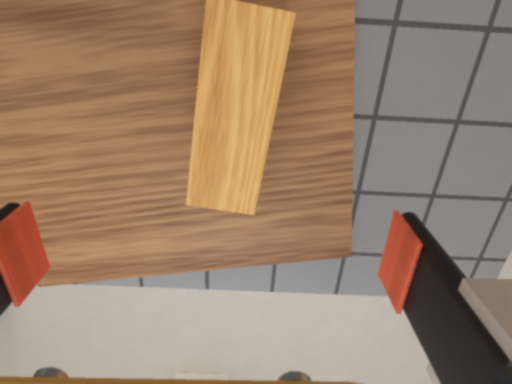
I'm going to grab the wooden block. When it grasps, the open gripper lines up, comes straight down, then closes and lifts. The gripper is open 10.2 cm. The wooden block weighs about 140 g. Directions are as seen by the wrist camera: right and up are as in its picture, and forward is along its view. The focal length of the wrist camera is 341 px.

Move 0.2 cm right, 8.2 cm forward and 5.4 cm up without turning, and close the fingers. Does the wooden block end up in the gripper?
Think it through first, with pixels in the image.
Open fingertips: (141, 116) and (331, 121)
Their height above the table: 4.8 cm
Way in: clear.
The fingers overlap it by 0.4 cm from their tips.
Width at the pads: 4.4 cm
Once gripped, the pads press on it about 5° from head-on.
Weight: about 140 g
Center of mass: (236, 109), 0.1 cm horizontally from the middle of where it's gripped
The pads can hold that.
Answer: Yes.

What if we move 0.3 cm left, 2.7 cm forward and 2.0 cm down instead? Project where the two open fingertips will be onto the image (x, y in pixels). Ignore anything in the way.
(80, 279) and (350, 285)

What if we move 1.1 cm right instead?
(80, 235) and (423, 243)

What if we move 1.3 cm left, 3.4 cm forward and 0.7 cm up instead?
(61, 207) and (319, 213)

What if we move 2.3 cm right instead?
(119, 235) and (461, 243)

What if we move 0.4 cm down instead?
(41, 249) and (385, 257)
